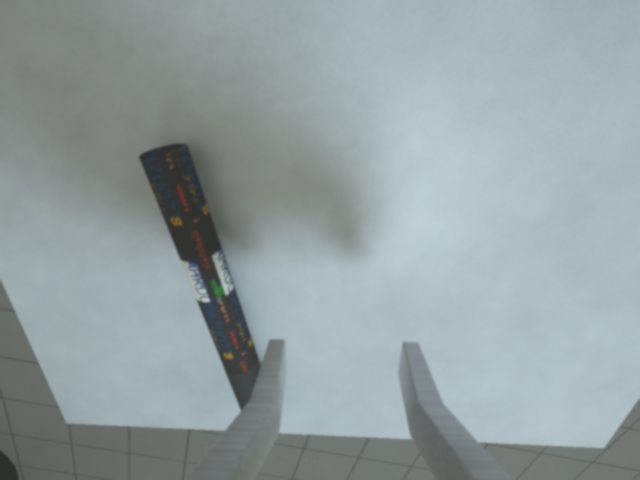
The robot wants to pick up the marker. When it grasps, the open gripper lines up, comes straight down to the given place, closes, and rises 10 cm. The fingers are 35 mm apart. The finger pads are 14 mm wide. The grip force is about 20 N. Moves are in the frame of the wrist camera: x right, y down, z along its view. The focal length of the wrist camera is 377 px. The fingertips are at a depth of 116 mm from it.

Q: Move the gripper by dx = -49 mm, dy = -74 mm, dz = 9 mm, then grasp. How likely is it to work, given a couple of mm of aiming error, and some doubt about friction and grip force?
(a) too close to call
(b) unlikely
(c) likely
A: a

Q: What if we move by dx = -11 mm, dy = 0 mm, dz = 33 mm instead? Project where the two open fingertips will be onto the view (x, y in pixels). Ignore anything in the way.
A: [265, 330] and [354, 332]

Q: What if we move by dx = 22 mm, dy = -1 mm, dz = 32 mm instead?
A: [348, 329] and [437, 331]

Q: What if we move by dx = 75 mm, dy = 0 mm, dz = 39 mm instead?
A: [476, 326] and [562, 328]
